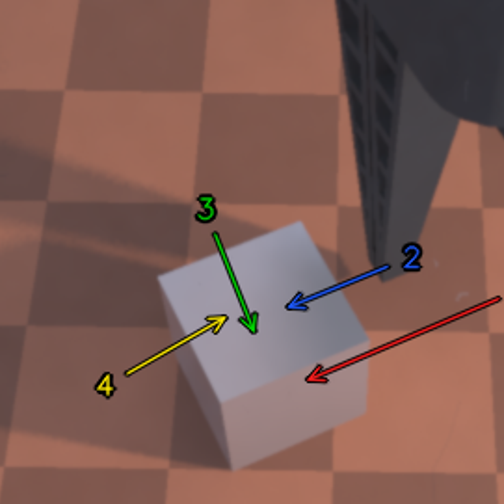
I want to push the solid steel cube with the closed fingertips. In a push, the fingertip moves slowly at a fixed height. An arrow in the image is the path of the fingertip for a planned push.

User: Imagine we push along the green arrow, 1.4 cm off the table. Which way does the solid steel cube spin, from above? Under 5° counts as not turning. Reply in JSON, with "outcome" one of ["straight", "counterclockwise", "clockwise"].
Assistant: {"outcome": "straight"}
